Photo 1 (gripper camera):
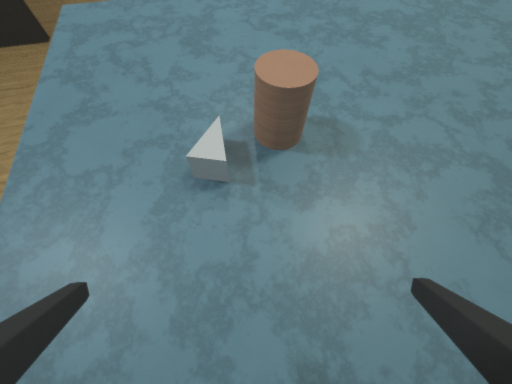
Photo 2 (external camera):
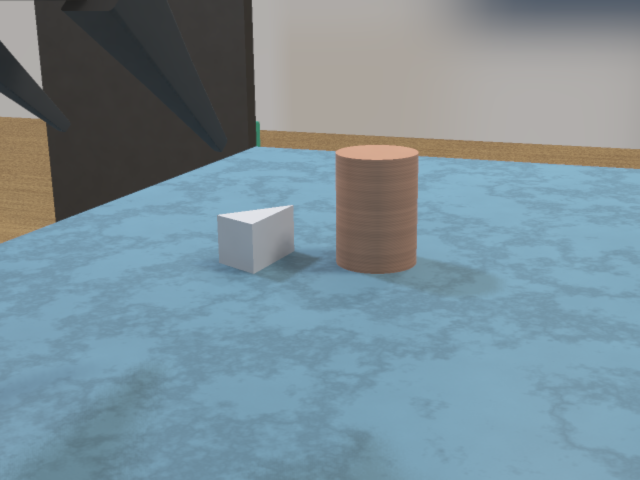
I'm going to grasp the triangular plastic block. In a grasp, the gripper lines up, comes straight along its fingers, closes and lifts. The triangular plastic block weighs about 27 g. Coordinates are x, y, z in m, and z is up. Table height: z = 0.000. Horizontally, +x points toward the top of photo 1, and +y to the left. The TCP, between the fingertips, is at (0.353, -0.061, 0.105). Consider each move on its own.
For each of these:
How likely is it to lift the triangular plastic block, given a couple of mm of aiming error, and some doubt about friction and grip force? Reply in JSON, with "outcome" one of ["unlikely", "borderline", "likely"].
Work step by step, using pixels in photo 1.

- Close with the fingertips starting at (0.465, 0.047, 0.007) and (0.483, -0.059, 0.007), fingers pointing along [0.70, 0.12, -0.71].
Open fingertips: (138, 173) and (252, 158)
Their height above the table: 0.007 m
Way in: clear.
The fingers overlap it by 0.029 m from their tips.
Width at the pads: 0.034 m
Once gripped, the pads press on it about 5° from head-on.
Weight: about 27 g
Center of mass: (213, 154)
The pads can hold that.
Answer: {"outcome": "likely"}

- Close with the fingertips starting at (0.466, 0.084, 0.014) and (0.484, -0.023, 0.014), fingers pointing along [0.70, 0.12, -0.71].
Open fingertips: (96, 168) and (214, 153)
Their height above the table: 0.014 m
Way in: a finger hits the triangular plastic block at (214, 159).
Answer: {"outcome": "unlikely"}

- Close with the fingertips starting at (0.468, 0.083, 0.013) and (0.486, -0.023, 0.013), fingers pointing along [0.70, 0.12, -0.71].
Open fingertips: (97, 166) and (214, 152)
Their height above the table: 0.013 m
Way in: a finger hits the triangular plastic block at (217, 157).
Answer: {"outcome": "unlikely"}
